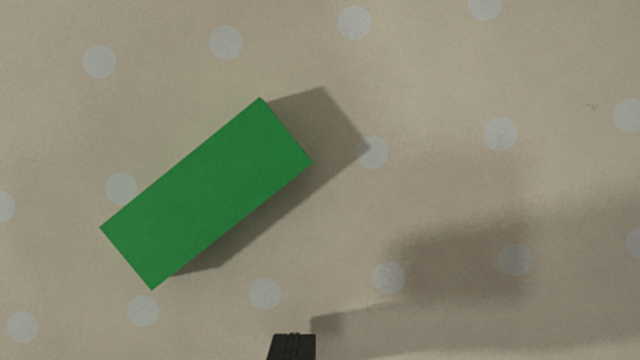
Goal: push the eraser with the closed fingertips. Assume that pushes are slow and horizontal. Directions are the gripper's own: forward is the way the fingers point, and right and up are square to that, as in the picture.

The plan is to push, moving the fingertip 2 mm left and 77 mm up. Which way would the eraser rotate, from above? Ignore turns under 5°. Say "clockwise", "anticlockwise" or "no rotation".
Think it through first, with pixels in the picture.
The push goes from (294, 355) to (287, 104).
In the picture, it goes mostly up.
The center of mass is at (210, 193).
The push's line passes right of the center of mass.
Pushing up, right of the center of mass, turns it counterclockwise.
Answer: anticlockwise
